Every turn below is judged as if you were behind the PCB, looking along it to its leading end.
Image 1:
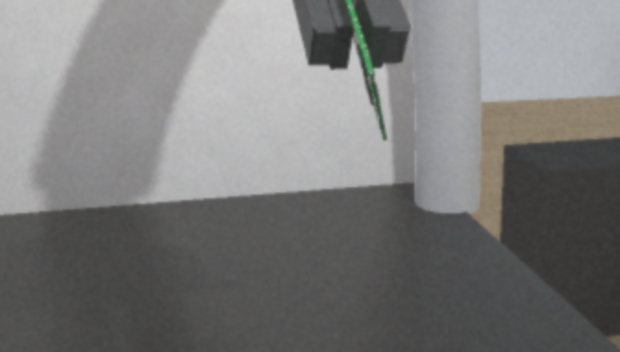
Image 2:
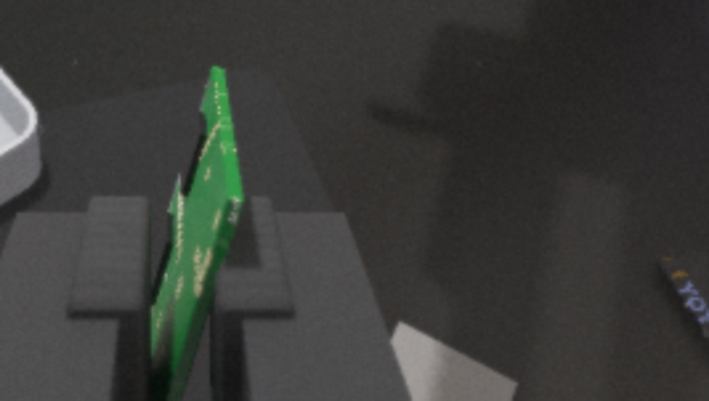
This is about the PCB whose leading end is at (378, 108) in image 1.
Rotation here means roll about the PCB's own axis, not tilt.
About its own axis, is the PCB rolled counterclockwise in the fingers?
No

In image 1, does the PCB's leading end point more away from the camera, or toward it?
Toward

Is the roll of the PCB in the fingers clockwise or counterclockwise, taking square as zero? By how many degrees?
Clockwise, 17 degrees
